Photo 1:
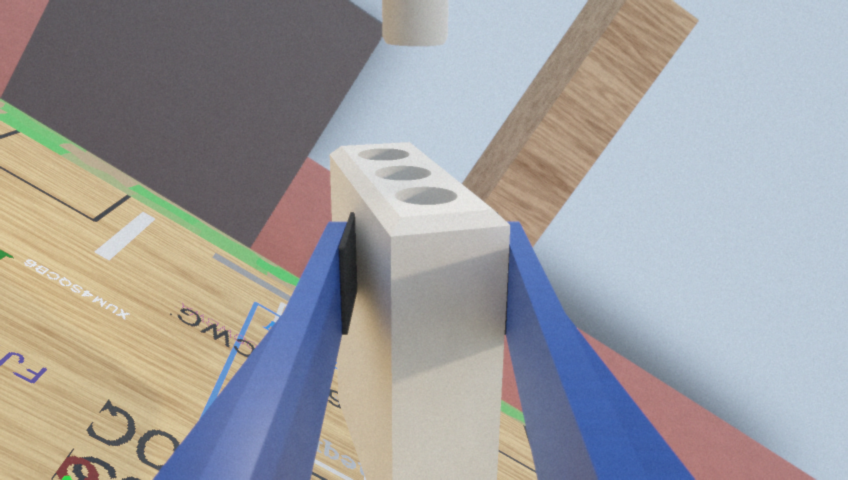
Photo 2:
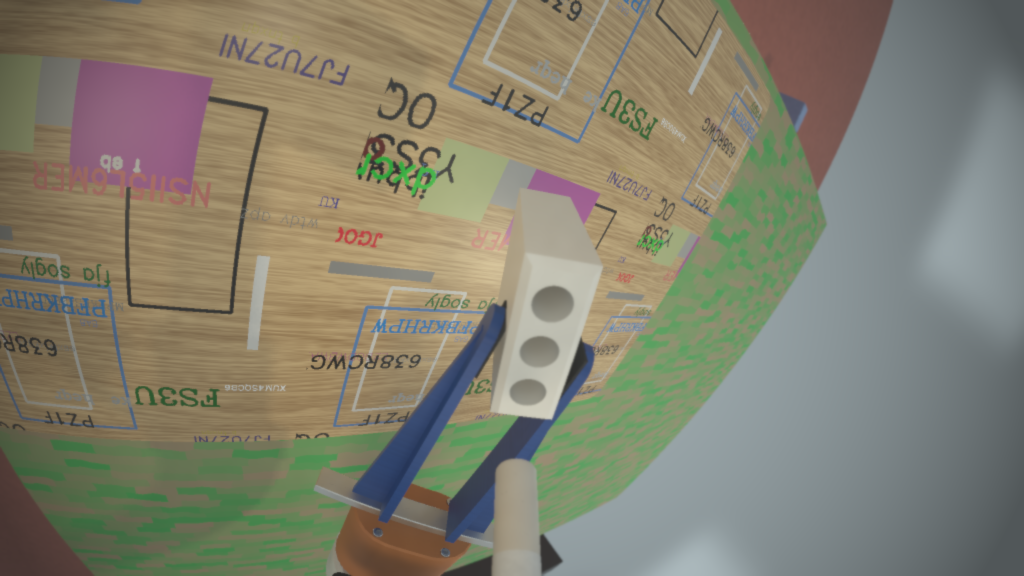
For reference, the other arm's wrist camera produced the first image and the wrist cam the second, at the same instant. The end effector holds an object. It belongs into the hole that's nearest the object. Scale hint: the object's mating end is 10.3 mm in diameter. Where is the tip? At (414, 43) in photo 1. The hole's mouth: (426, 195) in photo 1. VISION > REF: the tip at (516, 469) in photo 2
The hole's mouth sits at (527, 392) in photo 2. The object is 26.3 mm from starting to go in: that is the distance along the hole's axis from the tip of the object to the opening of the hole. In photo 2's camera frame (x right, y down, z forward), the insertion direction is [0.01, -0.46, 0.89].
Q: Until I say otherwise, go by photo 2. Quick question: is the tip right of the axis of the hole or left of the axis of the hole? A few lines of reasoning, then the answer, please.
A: Tip at (516, 469), hole at (527, 392)
Gap along the axis ≈ 26.3 mm
Pushed straight in, it lands at (515, 399)
Its miss has a component of 12.7 px left
Scale that way ≈ 3.34 px/mm
Offset = 12.7 / 3.34 = 3.8 mm
Final answer: left

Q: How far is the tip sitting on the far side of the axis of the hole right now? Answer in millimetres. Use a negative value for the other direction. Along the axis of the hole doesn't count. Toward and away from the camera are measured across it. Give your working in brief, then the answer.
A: Photo 2: tip at (516, 469), hole at (527, 392)
Photo 1: tip at (414, 43), hole at (426, 195)
Let g be the gap along the axis, d the offset away from photo 2's camera, and s the offset to the right in photo 2
s ≈ -3.8 mm
In photo 2 it looks 19.8 mm out along the axis: 0.69 g + 0.73 d + 0.02 s = 19.8
In photo 1 it looks 23.9 mm out along the axis: 0.96 g - 0.25 d + 0.14 s = 23.9
Solving: g = 26.1 mm, d = 2.5 mm
Final answer: 2.5

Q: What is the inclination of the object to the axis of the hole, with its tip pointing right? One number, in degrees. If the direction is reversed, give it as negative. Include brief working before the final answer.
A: Tip at (516, 469)
20 mm back along its center line: (516, 538)
If it were straight, that would be at (516, 537)
The difference has a component of 0.1 px left
At about 4.49 px/mm, that's 0.1 / 4.49 = 0.0 mm
Its tail end leans asin(0.0 / 20) = 0° that way
Final answer: 0

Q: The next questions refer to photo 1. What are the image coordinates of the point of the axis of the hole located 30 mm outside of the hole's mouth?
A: (428, 16)

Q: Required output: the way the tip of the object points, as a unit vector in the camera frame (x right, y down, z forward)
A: [-0.02, 0.93, 0.36]

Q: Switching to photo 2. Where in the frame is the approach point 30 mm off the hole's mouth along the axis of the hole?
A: (531, 474)

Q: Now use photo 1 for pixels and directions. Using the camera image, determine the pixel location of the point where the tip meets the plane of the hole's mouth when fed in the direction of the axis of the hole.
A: (414, 202)
